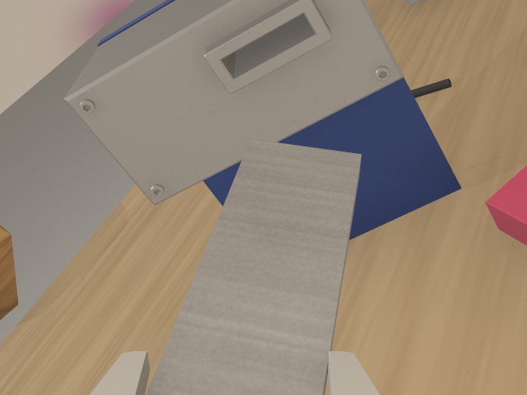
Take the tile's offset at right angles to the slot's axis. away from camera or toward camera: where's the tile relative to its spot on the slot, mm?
away from camera, 15.6 mm
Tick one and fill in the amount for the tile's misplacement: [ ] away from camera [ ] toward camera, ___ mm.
Away from camera, 15.6 mm
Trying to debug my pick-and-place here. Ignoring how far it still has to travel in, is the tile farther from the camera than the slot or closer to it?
Farther
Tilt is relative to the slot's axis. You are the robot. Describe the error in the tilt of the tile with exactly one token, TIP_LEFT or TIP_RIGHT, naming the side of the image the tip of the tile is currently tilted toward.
TIP_RIGHT
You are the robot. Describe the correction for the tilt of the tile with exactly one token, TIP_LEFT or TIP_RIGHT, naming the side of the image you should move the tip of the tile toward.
TIP_LEFT
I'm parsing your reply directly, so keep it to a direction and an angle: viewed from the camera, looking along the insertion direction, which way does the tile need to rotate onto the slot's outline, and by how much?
counterclockwise 30°
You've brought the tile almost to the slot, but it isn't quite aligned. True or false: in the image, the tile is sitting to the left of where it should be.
False
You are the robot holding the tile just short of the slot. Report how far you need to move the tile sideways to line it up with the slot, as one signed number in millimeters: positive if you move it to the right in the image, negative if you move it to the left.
-6.7 mm
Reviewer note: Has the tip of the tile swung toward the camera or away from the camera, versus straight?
The tip has swung 8° toward the camera.
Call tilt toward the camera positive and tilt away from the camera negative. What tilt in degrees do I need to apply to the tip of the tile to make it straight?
-8°
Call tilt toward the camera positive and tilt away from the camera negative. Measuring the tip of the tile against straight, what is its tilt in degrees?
+8°
